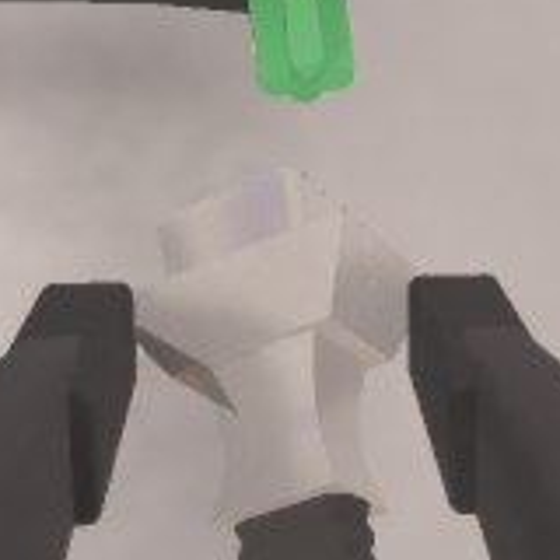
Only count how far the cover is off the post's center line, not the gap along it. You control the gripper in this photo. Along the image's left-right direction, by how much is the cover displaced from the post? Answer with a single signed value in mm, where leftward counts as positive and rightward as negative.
+7.3 mm
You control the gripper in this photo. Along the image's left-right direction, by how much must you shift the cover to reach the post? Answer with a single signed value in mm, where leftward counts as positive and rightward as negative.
-7.3 mm
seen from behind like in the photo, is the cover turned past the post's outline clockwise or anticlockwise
anticlockwise
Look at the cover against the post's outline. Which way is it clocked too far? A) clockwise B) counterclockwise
B
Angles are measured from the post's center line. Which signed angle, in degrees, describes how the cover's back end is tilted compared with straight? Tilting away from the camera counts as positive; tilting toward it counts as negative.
-15°
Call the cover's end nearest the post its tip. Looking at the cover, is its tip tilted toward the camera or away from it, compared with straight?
away
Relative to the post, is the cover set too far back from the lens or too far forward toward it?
Too far forward toward the lens, 6.9 mm.
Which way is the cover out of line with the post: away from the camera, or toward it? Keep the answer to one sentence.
It is out of line toward the camera.
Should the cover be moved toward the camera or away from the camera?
away from the camera
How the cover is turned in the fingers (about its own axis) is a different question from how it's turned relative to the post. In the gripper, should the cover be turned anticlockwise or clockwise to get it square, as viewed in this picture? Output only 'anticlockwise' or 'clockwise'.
clockwise
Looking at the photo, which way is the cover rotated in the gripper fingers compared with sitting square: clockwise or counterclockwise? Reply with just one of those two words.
counterclockwise
